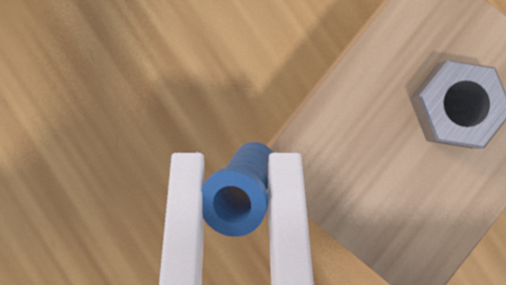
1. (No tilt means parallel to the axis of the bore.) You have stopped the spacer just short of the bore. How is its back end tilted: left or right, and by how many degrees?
Left, 11°
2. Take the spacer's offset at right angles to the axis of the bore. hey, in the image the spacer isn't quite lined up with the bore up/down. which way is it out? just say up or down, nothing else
down
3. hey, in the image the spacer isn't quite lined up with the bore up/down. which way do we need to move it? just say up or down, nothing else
up
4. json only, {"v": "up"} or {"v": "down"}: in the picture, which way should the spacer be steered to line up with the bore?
{"v": "up"}
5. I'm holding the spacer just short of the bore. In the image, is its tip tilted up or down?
Up
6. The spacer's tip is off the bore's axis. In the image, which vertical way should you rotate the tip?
Down
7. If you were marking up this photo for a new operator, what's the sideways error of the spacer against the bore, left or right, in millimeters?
Left, 33.7 mm
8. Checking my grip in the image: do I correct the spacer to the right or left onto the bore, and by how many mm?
Right, 33.7 mm
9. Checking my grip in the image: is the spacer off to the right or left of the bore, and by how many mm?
Left, 33.7 mm
